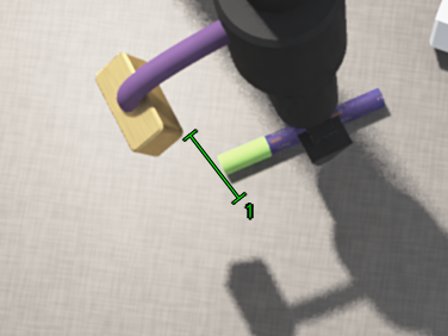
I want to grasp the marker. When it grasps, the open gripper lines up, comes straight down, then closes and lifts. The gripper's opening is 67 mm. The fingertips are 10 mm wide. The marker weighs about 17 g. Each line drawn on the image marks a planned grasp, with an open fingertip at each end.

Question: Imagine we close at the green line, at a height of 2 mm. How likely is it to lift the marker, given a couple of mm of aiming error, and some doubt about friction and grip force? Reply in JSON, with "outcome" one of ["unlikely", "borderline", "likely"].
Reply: {"outcome": "unlikely"}
